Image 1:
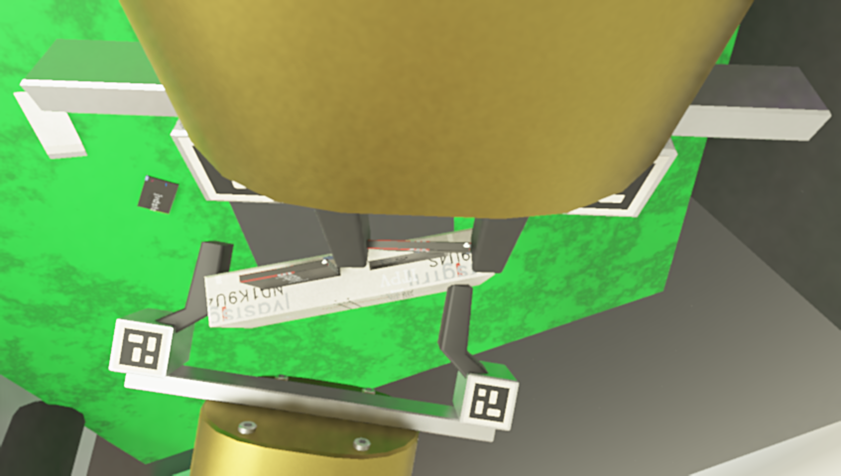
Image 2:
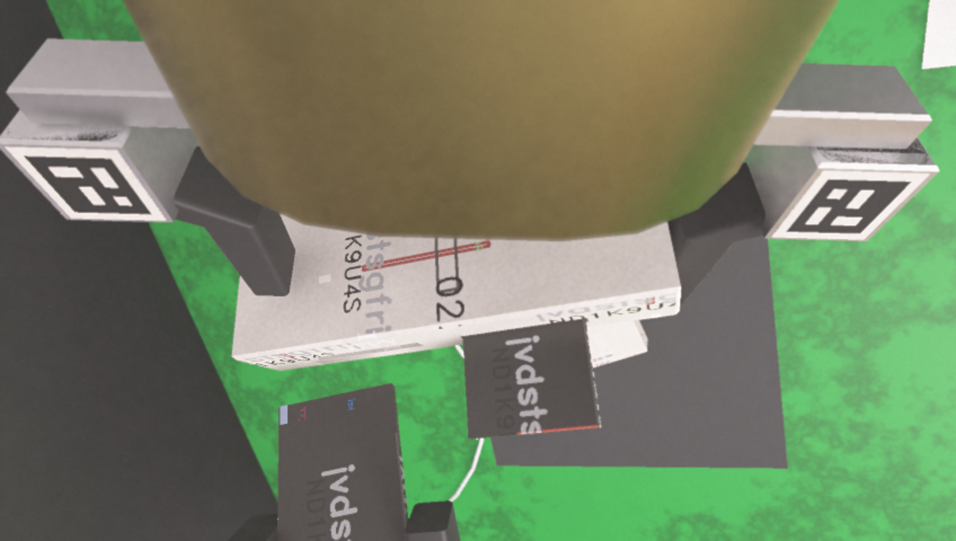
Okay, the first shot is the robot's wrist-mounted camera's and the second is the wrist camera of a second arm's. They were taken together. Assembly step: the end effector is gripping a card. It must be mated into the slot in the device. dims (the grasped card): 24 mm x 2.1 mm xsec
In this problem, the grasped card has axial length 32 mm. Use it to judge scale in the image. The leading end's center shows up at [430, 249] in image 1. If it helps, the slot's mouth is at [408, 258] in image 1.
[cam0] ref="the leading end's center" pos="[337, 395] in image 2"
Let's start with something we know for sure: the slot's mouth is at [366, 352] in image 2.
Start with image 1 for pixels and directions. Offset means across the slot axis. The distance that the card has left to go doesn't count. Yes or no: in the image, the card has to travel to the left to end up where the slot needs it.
Yes
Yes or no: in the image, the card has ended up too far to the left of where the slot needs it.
No
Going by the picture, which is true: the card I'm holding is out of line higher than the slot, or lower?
higher
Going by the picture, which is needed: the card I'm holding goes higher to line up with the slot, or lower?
lower
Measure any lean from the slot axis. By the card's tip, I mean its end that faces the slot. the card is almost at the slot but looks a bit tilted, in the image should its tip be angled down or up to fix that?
its tip should be angled down.
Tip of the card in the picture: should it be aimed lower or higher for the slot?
lower
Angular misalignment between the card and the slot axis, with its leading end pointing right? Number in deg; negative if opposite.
8
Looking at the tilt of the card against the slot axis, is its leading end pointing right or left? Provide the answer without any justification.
right
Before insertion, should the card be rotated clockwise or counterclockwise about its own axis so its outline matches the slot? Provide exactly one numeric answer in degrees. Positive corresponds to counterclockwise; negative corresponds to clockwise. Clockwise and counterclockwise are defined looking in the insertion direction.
13
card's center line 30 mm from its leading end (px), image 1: [418, 245]
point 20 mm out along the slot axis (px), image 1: [407, 247]
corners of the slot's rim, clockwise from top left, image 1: [367, 260], [447, 246], [449, 256], [369, 270]
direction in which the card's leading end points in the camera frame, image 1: [0.12, 0.05, 0.99]
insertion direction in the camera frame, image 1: [-0.02, 0.19, 0.98]
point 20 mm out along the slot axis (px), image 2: [364, 452]
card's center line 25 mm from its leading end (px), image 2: [343, 526]
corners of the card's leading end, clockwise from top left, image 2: [278, 406], [392, 382], [394, 385], [283, 409]
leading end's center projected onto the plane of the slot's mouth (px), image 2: [338, 356]
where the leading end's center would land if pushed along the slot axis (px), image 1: [429, 253]
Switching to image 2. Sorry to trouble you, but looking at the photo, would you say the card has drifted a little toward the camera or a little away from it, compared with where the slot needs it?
away
